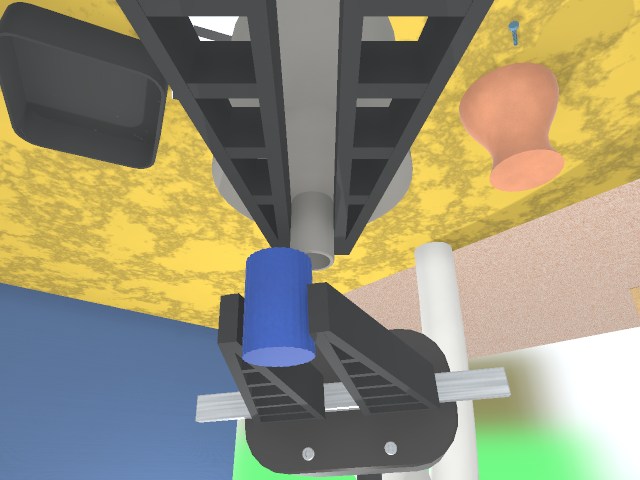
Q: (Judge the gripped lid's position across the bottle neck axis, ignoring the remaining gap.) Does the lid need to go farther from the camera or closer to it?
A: Farther from the camera, by 1.9 mm.
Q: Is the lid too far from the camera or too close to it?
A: Too close to the camera, by 1.9 mm.
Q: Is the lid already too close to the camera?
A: Yes
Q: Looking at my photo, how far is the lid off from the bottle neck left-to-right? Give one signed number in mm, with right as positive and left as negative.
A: -8.3 mm
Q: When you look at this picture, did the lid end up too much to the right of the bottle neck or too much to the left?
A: left
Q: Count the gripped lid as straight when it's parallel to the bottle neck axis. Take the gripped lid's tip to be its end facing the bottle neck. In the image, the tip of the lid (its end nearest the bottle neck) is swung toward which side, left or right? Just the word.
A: left
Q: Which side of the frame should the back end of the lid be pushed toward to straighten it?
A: Left
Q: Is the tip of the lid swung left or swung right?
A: It's swung left.
